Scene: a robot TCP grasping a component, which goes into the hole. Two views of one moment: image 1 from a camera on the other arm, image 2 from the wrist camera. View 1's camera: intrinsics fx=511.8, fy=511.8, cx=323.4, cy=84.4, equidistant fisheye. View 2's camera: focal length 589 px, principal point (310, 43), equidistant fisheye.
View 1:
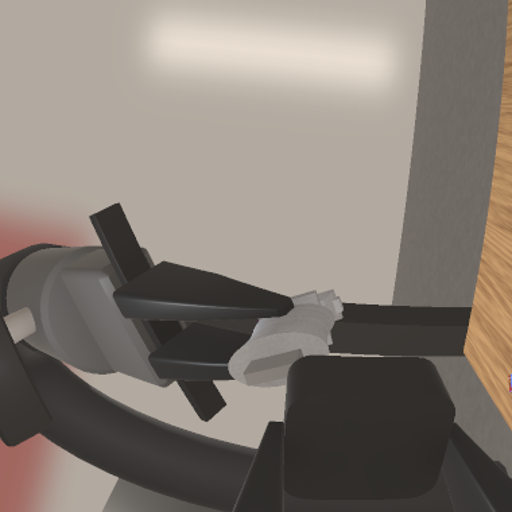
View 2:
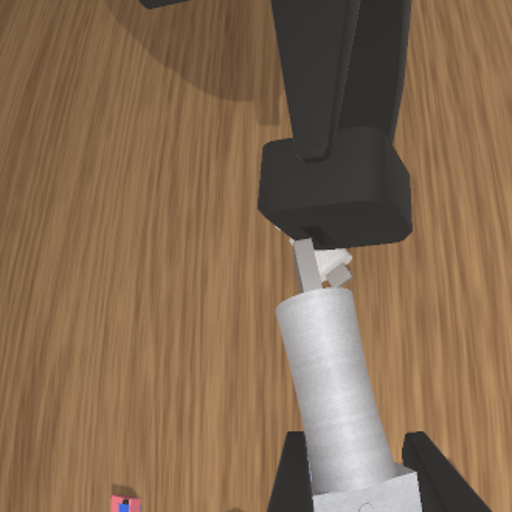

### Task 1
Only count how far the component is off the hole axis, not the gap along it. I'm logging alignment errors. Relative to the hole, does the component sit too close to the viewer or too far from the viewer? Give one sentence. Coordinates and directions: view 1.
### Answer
It sits too far from the viewer.

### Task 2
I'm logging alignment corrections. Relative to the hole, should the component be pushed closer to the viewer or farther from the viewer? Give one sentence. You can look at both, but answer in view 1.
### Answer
It should be pushed closer to the viewer.

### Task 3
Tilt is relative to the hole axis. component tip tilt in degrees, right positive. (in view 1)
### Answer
-5

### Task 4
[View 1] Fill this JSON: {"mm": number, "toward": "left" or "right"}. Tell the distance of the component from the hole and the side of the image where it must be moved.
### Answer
{"mm": 24.3, "toward": "right"}

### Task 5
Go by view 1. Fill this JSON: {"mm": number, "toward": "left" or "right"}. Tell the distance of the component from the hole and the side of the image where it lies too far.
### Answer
{"mm": 24.3, "toward": "left"}

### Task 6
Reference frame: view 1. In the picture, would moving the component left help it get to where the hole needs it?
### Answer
No

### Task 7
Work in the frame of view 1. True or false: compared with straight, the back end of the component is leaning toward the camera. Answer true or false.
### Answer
false

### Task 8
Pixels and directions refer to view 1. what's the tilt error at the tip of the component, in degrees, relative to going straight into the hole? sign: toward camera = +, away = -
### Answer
+13°
